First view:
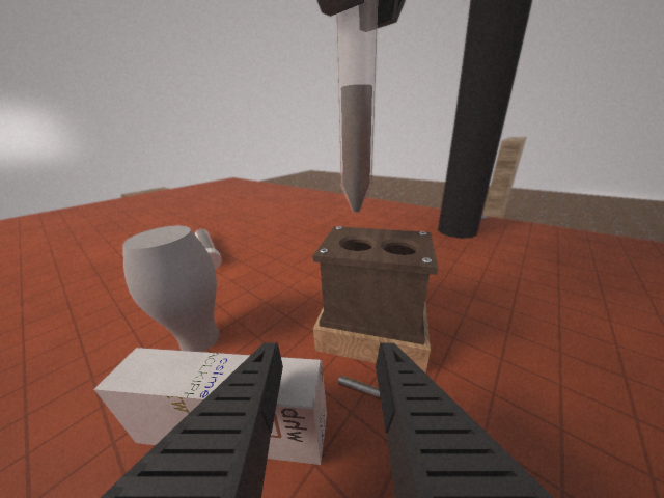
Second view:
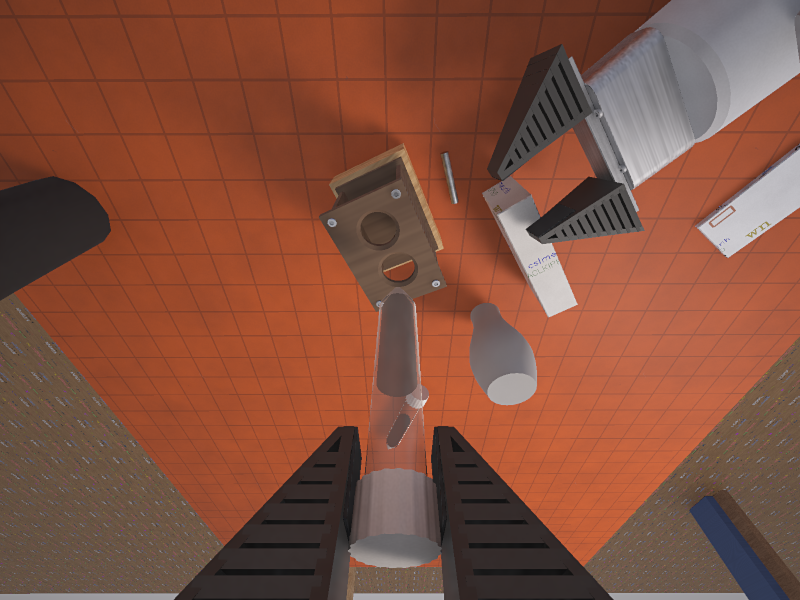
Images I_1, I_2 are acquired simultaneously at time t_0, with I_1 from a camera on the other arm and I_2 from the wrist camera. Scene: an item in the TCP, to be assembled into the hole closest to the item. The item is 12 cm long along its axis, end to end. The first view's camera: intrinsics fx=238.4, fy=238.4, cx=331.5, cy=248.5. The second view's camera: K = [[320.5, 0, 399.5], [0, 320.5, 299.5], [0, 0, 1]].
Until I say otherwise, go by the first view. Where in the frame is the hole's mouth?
[357, 242]

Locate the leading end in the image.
[356, 211]

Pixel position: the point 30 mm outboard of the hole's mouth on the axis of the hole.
[357, 198]

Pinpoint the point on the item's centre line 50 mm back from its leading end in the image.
[356, 122]

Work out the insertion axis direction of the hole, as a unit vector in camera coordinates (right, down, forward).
[0.04, 0.89, 0.45]

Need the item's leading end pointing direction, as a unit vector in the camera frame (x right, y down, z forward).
[0.04, 0.89, 0.45]

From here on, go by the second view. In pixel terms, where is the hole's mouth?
[398, 270]

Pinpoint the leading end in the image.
[397, 290]

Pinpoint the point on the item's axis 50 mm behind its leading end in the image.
[397, 354]

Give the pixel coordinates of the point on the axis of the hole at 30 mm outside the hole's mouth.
[397, 297]

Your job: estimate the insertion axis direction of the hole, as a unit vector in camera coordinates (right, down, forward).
[0.00, -0.57, 0.82]

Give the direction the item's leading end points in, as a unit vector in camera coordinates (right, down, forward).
[0.00, -0.57, 0.82]

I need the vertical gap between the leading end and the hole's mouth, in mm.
21.2 mm

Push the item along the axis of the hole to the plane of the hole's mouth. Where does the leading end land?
[398, 271]

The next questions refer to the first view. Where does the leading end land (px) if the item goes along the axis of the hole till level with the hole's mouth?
[356, 242]
